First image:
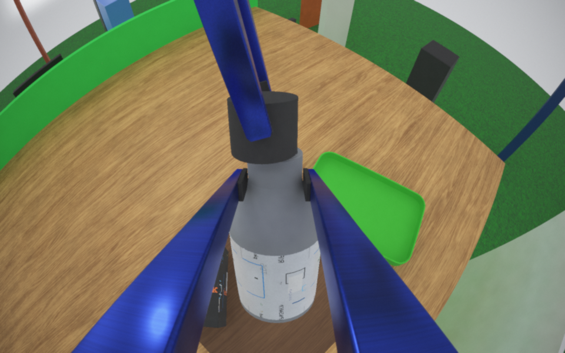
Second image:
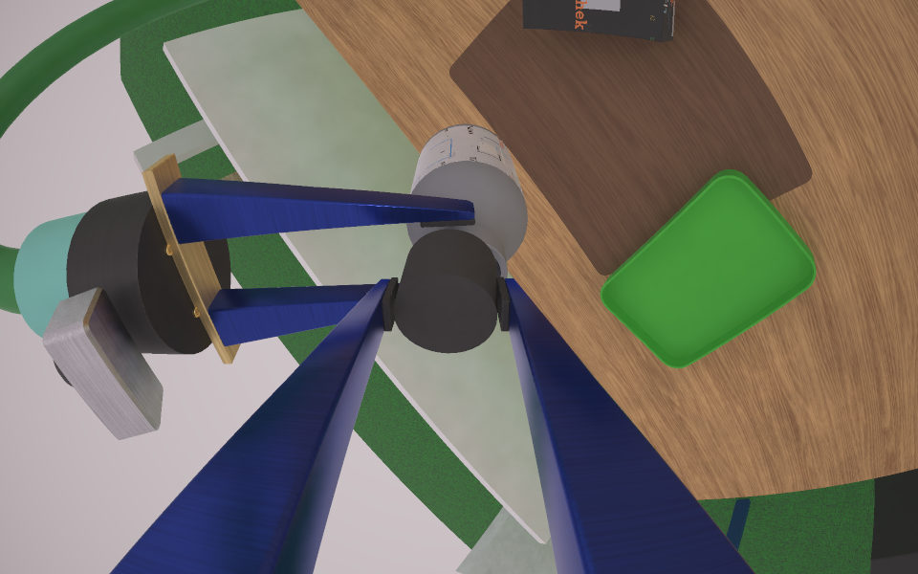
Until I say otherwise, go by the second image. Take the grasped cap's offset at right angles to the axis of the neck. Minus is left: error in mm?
-6.5 mm

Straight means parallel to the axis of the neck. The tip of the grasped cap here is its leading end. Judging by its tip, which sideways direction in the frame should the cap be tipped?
Left

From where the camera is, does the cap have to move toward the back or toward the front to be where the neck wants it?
back
